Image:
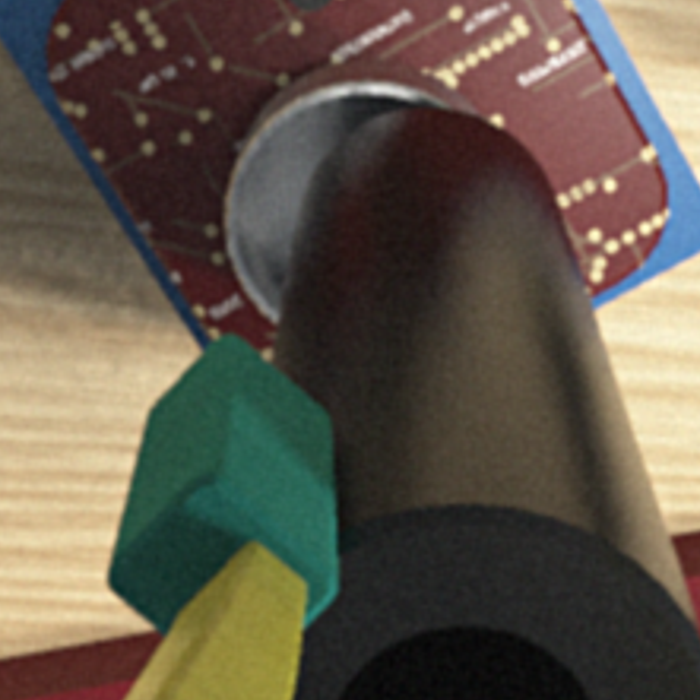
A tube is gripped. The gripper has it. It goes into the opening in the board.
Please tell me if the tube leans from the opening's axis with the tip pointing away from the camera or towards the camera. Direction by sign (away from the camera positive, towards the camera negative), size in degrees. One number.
0.0

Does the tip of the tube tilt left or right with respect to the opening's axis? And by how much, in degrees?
0.0 deg

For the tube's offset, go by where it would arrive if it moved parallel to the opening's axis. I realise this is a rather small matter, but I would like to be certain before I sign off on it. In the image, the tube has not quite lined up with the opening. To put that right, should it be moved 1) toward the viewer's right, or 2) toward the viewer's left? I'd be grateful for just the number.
2

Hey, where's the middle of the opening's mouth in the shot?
x=367, y=223

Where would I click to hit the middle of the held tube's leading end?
x=428, y=238

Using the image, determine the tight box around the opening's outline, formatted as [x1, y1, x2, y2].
[236, 93, 499, 347]

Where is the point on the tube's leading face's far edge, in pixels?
x=429, y=363

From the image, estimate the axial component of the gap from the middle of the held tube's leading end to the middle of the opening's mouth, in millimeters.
6.3

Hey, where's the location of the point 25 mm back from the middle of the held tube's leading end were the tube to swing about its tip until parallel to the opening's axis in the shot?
x=433, y=307

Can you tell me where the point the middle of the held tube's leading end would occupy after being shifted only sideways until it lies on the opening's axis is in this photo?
x=367, y=238

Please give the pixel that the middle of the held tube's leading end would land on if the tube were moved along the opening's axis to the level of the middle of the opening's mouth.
x=427, y=223
